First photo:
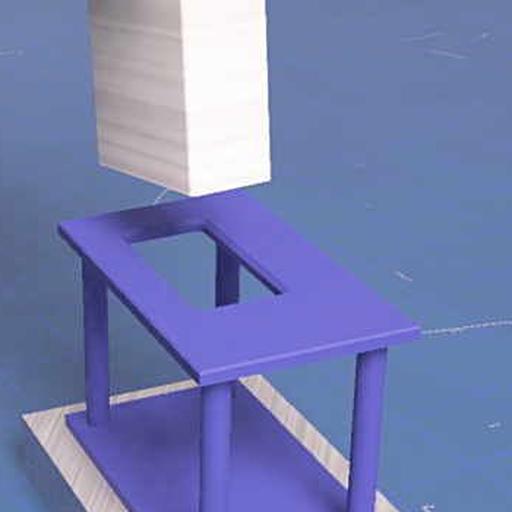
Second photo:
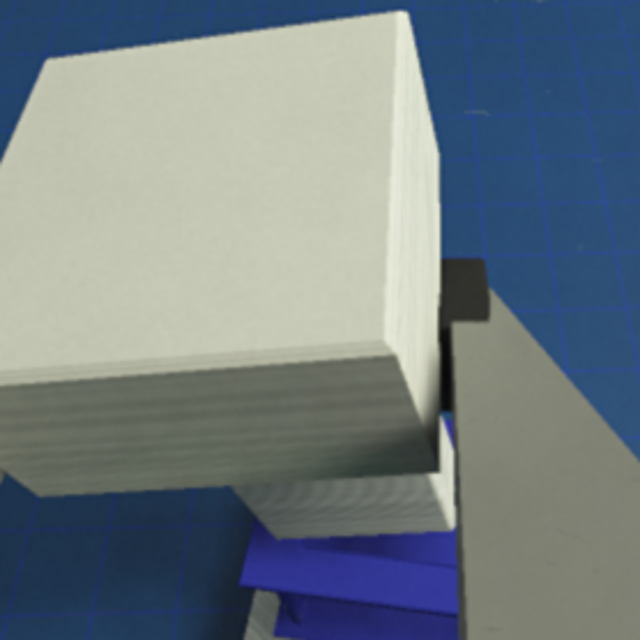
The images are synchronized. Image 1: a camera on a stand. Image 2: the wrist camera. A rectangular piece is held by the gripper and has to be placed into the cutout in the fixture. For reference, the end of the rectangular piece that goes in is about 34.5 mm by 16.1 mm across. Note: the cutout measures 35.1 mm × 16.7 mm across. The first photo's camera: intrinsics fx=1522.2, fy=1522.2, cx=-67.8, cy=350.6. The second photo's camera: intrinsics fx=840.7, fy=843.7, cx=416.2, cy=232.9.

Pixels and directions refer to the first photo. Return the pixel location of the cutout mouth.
(200, 260)
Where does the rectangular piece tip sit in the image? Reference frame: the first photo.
(180, 170)
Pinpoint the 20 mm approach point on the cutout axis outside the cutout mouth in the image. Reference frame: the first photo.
(201, 159)
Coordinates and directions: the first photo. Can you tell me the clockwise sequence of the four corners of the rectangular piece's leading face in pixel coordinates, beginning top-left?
(96, 163), (170, 148), (272, 179), (192, 196)
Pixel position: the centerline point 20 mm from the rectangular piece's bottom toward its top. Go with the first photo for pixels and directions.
(175, 60)
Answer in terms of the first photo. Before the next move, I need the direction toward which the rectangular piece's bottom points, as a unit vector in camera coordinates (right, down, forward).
[0.10, 0.94, 0.33]
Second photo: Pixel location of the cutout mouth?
(391, 513)
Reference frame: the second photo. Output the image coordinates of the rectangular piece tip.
(364, 492)
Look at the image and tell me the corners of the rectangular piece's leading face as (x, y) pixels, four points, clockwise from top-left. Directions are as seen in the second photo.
(282, 457), (453, 447), (454, 530), (272, 539)
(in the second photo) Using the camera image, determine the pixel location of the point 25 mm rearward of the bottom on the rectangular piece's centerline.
(331, 435)
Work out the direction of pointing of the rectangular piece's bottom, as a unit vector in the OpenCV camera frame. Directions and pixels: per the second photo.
[0.17, 0.62, 0.77]
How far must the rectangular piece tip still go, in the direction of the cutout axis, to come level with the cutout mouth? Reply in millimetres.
17 mm
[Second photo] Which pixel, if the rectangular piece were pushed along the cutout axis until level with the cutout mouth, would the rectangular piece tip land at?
(369, 521)
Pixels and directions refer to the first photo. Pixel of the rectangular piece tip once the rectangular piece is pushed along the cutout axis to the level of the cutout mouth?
(180, 254)
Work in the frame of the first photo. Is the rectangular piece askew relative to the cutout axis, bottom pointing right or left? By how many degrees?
3 degrees right
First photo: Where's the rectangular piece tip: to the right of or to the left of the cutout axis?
left
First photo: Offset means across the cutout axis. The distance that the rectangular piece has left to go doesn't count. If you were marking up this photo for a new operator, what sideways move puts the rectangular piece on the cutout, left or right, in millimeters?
Right, 4 mm
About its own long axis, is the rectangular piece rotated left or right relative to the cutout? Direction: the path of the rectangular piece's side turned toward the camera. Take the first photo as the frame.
right
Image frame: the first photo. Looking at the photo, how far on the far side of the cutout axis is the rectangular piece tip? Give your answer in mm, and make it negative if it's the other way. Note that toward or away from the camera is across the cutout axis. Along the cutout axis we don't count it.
3
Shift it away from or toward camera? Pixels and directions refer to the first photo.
Toward
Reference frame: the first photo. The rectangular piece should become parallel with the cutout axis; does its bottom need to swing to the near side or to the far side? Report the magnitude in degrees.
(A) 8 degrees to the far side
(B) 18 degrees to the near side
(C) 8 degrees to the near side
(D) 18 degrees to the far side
A
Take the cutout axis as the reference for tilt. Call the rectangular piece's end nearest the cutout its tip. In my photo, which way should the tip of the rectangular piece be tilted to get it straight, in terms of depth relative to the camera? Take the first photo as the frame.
Away from the camera
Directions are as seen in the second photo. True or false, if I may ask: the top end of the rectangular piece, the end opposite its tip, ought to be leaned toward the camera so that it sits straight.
True
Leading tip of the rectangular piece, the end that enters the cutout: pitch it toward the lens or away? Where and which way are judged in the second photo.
Away
